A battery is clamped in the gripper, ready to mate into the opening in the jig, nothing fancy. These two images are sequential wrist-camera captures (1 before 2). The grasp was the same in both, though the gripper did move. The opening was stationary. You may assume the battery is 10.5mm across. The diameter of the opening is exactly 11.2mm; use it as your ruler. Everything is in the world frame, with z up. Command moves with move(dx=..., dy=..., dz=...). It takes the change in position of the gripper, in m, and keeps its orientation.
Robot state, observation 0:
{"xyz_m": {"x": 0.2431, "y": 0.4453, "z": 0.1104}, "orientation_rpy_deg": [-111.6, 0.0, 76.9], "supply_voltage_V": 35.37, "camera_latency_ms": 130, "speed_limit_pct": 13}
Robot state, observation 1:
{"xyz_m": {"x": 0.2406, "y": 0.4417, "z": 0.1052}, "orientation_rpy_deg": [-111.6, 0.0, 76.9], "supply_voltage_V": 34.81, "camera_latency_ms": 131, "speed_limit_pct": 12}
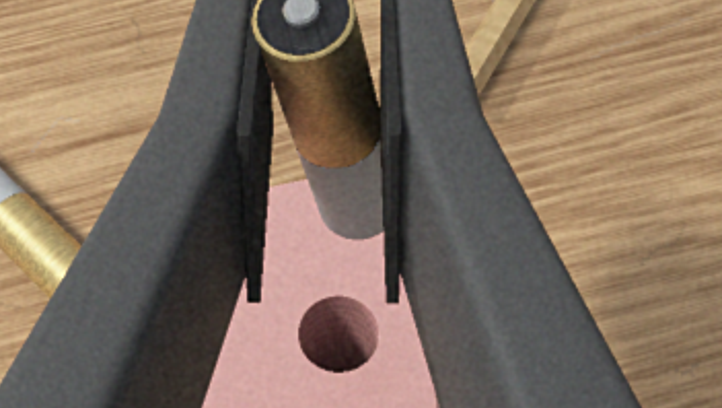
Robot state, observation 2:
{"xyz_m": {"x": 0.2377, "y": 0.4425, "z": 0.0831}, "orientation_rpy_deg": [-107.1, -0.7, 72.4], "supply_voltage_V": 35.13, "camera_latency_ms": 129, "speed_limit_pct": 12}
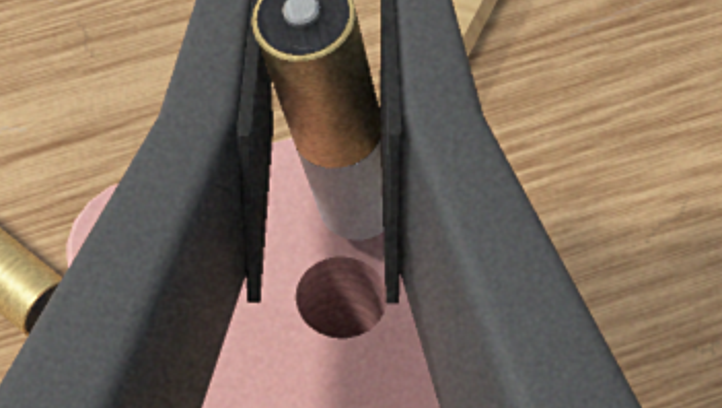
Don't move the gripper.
move(dx=0.0000, dy=0.0000, dz=0.0000)
